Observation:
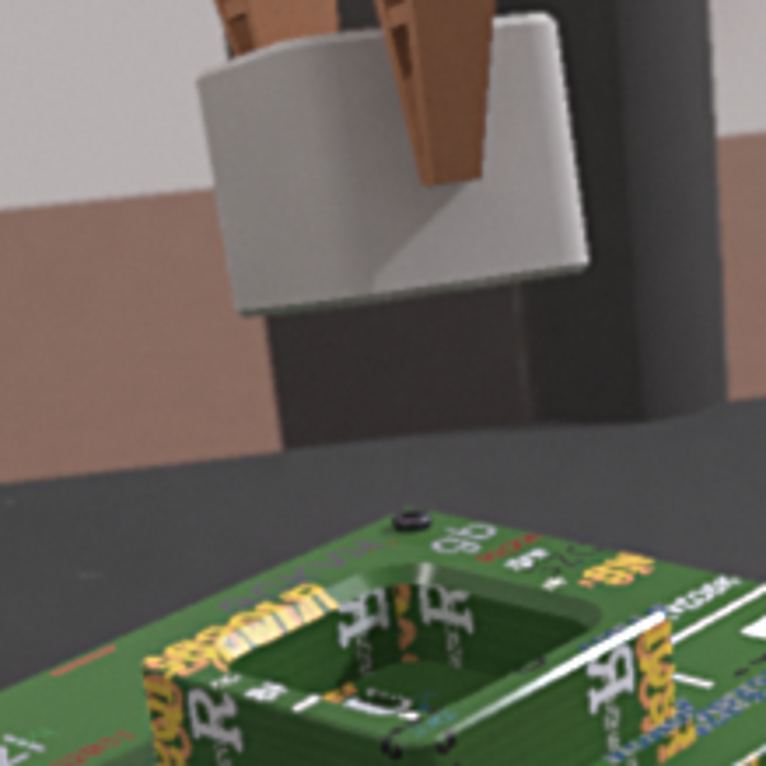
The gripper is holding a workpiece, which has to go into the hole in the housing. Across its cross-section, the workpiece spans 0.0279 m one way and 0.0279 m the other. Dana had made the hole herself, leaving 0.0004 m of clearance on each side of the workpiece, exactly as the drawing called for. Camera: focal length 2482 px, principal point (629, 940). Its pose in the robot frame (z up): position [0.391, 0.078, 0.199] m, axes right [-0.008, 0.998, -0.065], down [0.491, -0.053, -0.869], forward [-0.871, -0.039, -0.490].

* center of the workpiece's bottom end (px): (410, 294)
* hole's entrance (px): (406, 633)
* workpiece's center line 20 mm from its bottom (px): (376, 75)
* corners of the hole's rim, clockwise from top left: (202, 655), (398, 562), (607, 612), (415, 715)
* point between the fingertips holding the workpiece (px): (383, 196)
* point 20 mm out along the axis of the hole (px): (383, 440)
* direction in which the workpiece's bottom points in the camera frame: [0.14, 0.95, 0.27]
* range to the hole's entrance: 25.1 cm
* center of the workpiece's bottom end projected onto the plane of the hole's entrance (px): (444, 609)
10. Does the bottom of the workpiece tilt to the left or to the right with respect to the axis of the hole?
right
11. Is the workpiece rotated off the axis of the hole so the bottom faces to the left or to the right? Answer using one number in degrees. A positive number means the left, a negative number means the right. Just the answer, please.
-3
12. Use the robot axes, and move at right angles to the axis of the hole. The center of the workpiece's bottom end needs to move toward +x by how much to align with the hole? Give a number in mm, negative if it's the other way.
6
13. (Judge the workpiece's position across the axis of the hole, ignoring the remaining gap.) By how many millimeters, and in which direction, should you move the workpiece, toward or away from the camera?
5 mm toward the camera
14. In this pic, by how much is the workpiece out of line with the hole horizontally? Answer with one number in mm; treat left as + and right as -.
-4 mm
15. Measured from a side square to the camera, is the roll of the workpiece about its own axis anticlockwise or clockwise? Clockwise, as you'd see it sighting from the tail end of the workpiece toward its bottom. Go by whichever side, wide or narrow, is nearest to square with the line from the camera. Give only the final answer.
anticlockwise
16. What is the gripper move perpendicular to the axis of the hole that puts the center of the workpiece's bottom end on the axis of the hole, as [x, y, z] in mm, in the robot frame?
[5.8, -3.4, 0.0]
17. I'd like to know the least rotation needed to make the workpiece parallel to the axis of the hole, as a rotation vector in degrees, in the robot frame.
[-4, 13, 0]
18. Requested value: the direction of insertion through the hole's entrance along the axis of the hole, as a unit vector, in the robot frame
[0.00, 0.00, -1.00]
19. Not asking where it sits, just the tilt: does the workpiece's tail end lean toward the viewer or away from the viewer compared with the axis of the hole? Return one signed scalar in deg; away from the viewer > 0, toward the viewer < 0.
14
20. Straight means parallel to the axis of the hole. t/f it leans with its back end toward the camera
false
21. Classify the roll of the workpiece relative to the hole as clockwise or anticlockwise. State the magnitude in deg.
clockwise, 21°
